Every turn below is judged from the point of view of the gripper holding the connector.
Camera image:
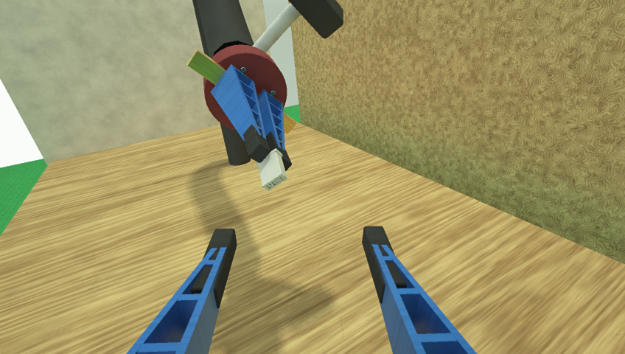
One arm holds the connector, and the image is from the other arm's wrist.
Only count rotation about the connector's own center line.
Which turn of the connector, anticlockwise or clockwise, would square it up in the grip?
clockwise
